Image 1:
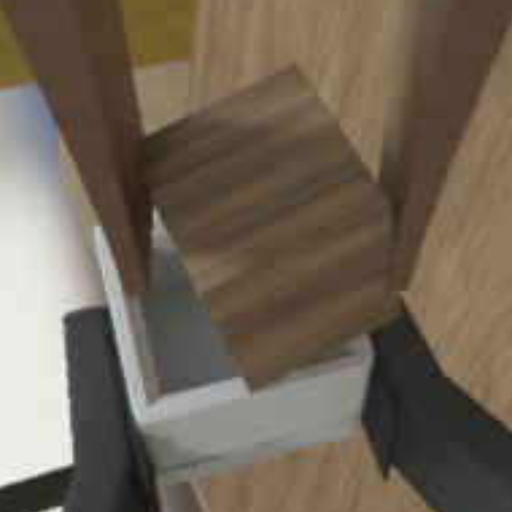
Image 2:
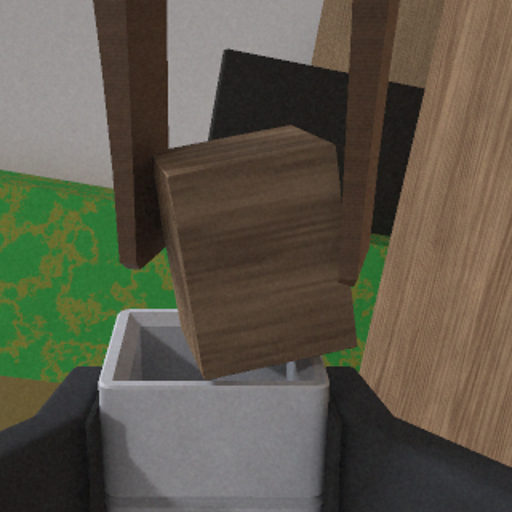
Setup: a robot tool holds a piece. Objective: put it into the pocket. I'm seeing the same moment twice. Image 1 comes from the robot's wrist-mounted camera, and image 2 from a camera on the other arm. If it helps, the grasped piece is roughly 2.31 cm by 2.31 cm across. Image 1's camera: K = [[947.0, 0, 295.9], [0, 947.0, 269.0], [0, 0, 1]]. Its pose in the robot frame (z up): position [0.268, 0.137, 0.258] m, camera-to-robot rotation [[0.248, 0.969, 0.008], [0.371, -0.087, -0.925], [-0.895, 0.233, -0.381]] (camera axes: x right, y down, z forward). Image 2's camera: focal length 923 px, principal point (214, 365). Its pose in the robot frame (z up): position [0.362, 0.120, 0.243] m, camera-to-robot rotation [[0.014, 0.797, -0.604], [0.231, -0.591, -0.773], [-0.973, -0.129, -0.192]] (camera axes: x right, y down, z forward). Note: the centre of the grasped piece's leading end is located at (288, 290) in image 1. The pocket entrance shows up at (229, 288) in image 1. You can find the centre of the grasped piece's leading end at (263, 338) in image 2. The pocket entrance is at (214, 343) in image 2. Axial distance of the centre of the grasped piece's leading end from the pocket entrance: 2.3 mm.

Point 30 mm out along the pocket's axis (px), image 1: (218, 162)
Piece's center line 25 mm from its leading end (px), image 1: (258, 194)
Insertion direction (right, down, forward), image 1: [-0.02, 0.51, 0.86]
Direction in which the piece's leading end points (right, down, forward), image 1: [0.14, 0.47, 0.87]
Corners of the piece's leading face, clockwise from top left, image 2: (181, 330), (314, 302), (357, 347), (204, 381)
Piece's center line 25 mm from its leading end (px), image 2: (240, 181)
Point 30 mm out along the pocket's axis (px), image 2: (214, 156)
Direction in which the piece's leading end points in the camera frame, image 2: [0.16, 0.91, 0.38]
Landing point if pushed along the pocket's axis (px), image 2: (263, 352)
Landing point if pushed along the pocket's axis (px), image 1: (288, 297)
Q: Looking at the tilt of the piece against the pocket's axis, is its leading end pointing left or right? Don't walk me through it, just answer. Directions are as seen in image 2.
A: Right
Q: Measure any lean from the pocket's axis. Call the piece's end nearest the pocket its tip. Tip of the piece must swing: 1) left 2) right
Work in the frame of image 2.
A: 1
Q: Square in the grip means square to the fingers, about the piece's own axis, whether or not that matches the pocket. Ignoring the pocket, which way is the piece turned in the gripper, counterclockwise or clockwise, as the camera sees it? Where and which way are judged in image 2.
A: It's turned counterclockwise in the gripper.
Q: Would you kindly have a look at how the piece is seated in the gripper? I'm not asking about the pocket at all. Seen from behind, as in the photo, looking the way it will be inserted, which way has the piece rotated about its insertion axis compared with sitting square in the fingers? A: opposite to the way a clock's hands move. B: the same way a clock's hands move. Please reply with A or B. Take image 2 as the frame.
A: A
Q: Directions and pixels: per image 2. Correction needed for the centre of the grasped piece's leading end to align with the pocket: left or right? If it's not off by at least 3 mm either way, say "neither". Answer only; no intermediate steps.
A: Left
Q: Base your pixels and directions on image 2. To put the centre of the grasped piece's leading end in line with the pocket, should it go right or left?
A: Left
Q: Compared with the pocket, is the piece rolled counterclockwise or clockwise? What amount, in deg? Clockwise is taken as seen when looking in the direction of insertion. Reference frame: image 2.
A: Counterclockwise, 10°
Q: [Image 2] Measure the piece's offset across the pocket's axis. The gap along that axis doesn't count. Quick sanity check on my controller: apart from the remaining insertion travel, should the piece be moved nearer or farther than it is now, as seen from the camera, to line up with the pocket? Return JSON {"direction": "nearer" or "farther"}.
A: {"direction": "farther"}
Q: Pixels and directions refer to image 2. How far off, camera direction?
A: 4 mm too close to the camera.
